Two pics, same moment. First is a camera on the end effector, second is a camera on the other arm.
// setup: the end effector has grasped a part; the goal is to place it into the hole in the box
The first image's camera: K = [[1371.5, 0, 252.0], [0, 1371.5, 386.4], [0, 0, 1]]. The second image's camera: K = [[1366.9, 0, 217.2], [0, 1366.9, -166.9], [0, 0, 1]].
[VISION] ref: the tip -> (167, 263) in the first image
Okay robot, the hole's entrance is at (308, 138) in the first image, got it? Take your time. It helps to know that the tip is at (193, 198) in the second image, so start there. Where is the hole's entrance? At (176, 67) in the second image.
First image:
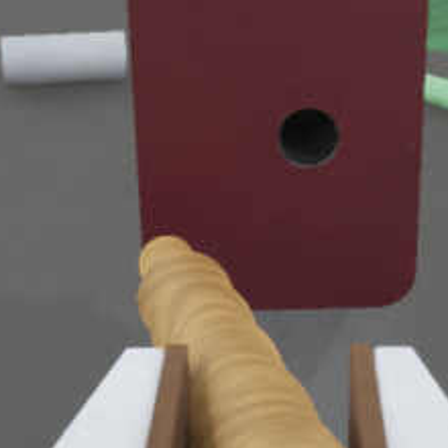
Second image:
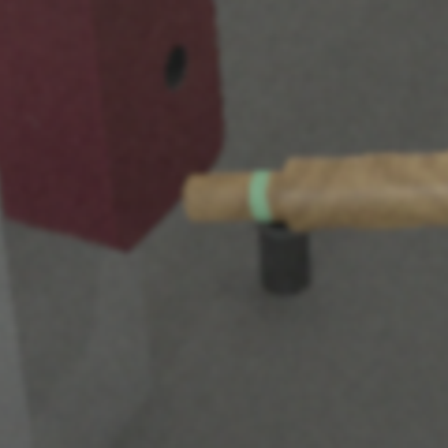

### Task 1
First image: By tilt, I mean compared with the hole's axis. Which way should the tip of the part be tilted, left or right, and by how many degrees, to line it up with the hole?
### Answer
Right, 10 degrees
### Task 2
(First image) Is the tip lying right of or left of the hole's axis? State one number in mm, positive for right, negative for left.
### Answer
-19
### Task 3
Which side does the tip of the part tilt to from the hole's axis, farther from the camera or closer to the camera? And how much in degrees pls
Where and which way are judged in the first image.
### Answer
farther, 10°
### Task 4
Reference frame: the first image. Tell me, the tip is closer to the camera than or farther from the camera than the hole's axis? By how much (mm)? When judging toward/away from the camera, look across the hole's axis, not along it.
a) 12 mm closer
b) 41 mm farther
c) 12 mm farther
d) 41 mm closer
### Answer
c
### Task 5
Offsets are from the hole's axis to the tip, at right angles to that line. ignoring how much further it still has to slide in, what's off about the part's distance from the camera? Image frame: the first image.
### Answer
it's too far
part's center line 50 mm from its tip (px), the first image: (230, 383)
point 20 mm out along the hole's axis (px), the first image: (317, 192)
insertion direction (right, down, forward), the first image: [-0.02, -0.49, 0.87]
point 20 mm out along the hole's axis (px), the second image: (276, 86)
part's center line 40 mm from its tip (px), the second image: (430, 189)
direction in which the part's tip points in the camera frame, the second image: [-0.92, 0.14, 0.38]
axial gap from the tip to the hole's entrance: 13 mm
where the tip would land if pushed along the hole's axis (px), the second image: (124, 182)
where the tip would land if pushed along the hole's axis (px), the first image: (170, 223)
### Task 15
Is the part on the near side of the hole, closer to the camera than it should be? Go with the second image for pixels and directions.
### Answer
Yes
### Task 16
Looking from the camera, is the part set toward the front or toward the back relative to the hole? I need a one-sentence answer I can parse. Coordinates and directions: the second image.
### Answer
It is set toward the front.
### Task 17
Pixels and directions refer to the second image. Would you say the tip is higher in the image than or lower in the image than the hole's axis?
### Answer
lower
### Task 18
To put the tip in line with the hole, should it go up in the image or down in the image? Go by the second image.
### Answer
up
